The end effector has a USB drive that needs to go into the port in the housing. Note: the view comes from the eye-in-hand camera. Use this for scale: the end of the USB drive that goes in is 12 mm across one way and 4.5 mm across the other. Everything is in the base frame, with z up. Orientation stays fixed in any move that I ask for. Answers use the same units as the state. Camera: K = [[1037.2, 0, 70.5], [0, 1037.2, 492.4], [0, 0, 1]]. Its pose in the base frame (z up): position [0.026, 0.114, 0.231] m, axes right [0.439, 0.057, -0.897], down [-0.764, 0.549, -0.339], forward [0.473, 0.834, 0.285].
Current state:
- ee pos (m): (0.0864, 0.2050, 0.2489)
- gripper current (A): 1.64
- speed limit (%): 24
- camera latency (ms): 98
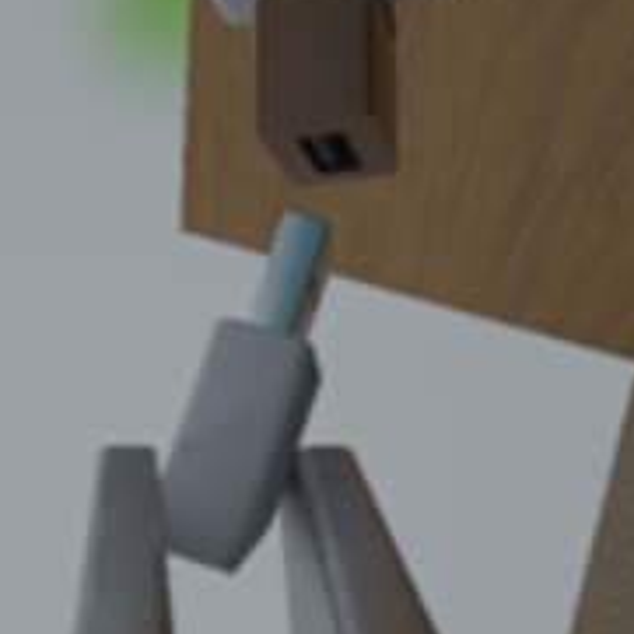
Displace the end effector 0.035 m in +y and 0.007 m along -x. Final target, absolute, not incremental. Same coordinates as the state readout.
(0.0794, 0.2400, 0.2489)
